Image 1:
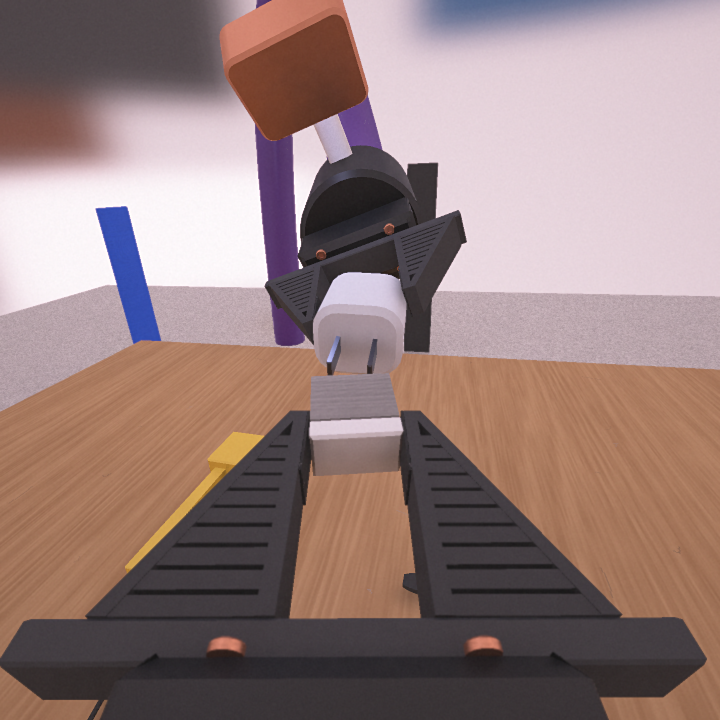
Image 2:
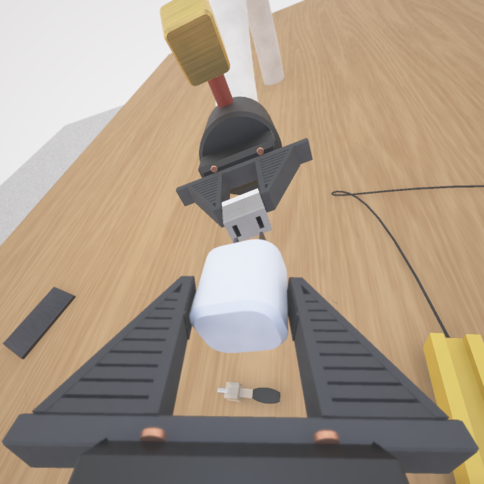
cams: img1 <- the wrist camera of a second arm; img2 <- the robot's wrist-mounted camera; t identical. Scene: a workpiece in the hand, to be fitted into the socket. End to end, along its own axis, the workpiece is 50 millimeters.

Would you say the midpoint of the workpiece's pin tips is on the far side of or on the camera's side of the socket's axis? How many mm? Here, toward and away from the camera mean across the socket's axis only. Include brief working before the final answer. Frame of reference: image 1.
Image 1: leading end at (349, 372), socket at (350, 394)
Image 2: leading end at (250, 239), socket at (248, 226)
Let g be the gap along the axis, d the offset away from image 1's camera, and s the offset to the right in image 1
s ≈ 0.2 mm
In image 1 it looks 6.8 mm out along the axis: 0.62 g - 0.78 d = 6.8
In image 2 it looks 6.0 mm out along the axis: 0.54 g + 0.84 d + 0.08 s = 6.0
Solving: g = 11.0 mm, d = 0.0 mm
So: 0.0 mm

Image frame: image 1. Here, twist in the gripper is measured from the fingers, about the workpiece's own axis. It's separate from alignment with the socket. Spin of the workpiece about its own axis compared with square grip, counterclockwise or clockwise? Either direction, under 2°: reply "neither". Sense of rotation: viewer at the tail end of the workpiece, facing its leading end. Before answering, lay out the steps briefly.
Across its leading end, its midline runs from (326, 370) to (371, 374)
Square in the fingers, that would run from (328, 377) to (370, 367)
So it's rolled about 21° counterclockwise
So: Counterclockwise

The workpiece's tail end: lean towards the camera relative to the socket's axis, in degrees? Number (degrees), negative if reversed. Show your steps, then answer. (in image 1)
Leading end at (349, 372)
50 mm back along its center line: (368, 303)
If it were straight, that would be at (341, 302)
The difference has a component of 2.3 px away from the camera
At about 2.2 px/mm, that's 2.3 / 2.2 = 1.0 mm
Its tail end leans asin(1.0 / 50) = 1° that way, so its leading end points towards the camera
So: -1

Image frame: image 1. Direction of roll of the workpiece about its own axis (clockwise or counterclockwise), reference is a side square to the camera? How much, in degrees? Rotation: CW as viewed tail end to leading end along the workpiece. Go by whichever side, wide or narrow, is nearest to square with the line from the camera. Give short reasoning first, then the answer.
Across its leading end, its midline runs from (326, 370) to (371, 374)
Square to the camera, that would run from (327, 366) to (371, 378)
So it's rolled about 13° clockwise
So: 13° clockwise

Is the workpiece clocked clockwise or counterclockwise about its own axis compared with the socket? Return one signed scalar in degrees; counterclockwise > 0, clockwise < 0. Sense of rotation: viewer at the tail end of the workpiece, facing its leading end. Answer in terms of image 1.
0

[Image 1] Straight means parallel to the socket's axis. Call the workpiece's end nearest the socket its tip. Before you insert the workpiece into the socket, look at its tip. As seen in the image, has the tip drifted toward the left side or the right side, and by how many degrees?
The left side, 12 degrees

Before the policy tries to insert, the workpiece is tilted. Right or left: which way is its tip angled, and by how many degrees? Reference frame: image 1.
Left, 12 degrees
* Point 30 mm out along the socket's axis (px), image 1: (345, 341)
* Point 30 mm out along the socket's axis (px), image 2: (256, 264)
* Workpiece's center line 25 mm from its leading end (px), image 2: (245, 278)
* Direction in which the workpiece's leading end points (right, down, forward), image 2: [0.11, -0.65, 0.75]
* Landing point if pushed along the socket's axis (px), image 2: (248, 227)
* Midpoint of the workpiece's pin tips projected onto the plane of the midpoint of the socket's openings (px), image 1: (351, 394)
